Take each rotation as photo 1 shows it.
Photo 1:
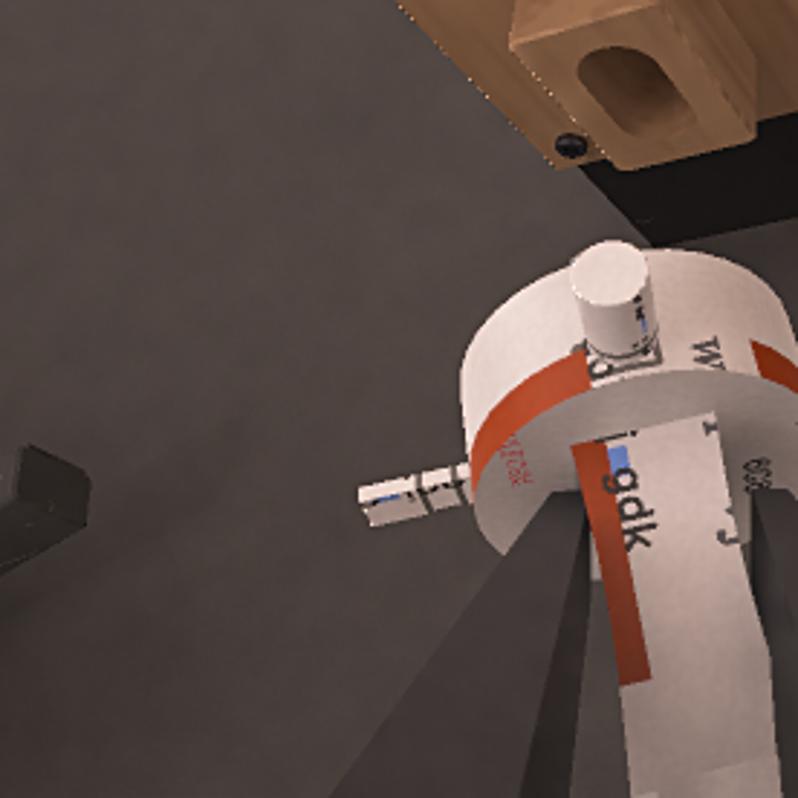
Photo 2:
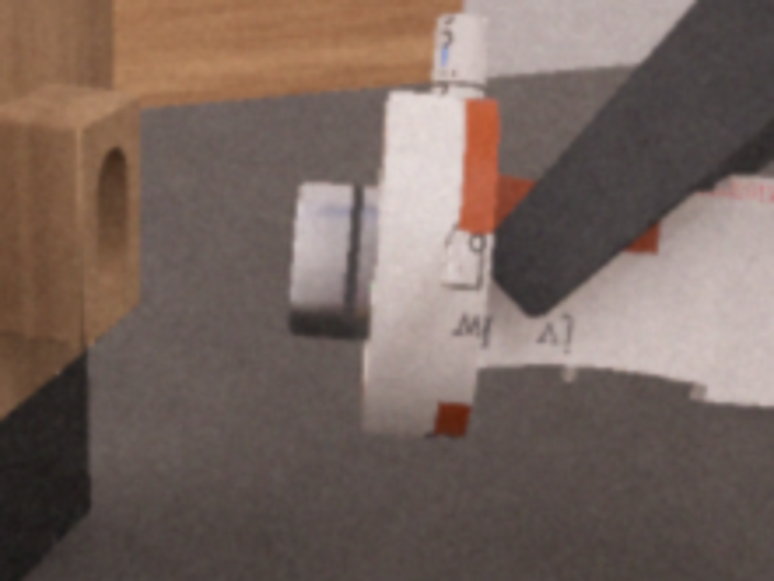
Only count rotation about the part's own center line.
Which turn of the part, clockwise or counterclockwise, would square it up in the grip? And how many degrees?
Clockwise, 5 degrees
